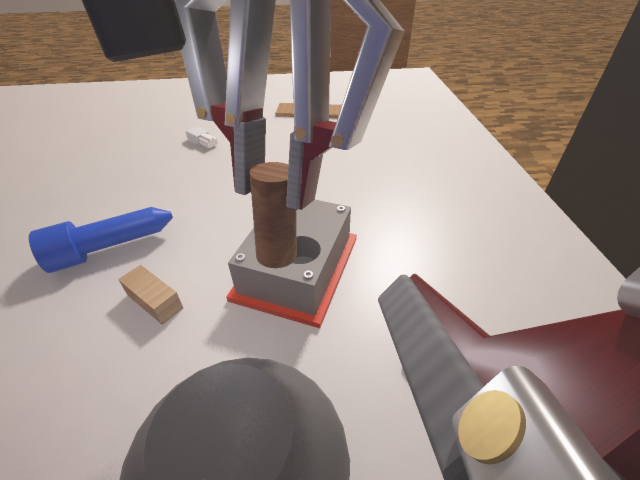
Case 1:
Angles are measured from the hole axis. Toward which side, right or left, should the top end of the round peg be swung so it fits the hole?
left
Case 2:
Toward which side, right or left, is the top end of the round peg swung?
right
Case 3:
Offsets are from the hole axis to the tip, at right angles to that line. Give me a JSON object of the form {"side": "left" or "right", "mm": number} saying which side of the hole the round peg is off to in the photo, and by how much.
{"side": "left", "mm": 14}
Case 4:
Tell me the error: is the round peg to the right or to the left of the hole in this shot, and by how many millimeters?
To the left, 14 millimeters
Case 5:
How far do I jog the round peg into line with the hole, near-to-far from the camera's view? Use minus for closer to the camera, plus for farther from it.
+23 mm
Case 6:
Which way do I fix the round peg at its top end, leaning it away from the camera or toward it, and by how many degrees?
Toward the camera, 7°
